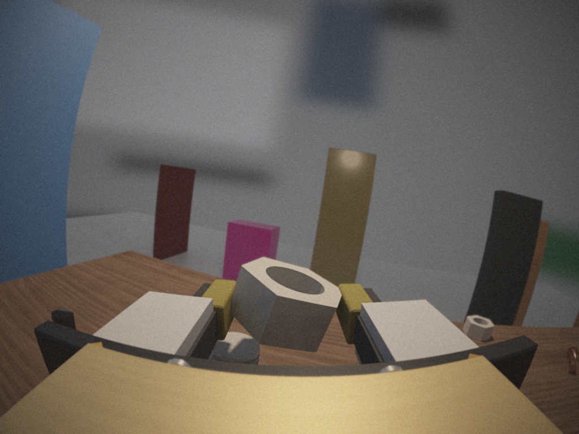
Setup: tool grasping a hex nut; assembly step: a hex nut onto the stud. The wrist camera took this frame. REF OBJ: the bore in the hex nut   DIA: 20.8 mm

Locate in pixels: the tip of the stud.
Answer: x=234, y=344
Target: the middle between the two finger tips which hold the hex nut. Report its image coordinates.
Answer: x=287, y=298
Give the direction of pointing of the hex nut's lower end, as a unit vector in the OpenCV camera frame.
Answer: [-0.33, 0.94, 0.11]
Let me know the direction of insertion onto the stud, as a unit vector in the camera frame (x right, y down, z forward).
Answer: [-0.14, 0.98, 0.11]
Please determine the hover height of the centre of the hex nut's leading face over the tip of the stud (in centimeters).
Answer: 1.32 cm
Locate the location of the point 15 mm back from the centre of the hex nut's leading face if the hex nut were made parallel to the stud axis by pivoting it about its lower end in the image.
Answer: x=285, y=282
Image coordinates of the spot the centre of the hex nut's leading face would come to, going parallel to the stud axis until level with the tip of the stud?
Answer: x=274, y=351
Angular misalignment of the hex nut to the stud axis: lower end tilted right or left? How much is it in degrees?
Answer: left, 11°
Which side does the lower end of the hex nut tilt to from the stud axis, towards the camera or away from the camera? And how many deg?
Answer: away, 1°
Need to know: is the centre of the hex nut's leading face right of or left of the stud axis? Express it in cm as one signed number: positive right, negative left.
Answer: 1.49
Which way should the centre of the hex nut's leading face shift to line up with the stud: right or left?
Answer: left
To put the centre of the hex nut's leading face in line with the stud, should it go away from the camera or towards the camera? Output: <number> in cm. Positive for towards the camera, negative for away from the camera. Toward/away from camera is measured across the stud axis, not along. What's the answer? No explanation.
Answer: -0.15
